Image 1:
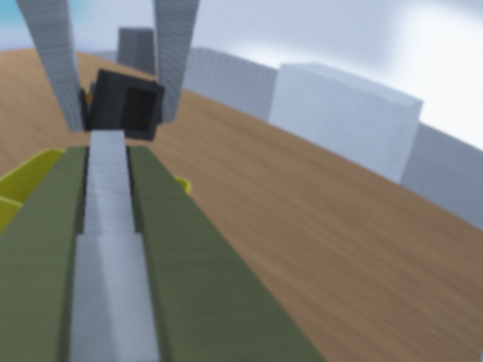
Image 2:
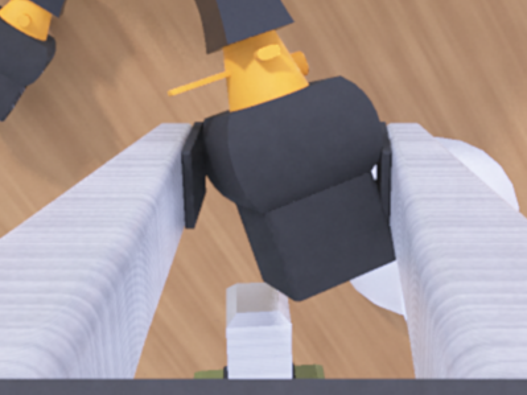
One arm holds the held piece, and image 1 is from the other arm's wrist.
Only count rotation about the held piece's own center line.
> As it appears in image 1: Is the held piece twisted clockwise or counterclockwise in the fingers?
Clockwise

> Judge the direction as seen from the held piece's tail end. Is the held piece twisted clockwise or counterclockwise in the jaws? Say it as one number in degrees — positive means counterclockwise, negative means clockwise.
19

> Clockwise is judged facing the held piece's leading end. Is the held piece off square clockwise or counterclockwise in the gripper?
Clockwise

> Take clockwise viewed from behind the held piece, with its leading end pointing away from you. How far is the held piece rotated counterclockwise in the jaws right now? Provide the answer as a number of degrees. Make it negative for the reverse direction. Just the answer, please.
19
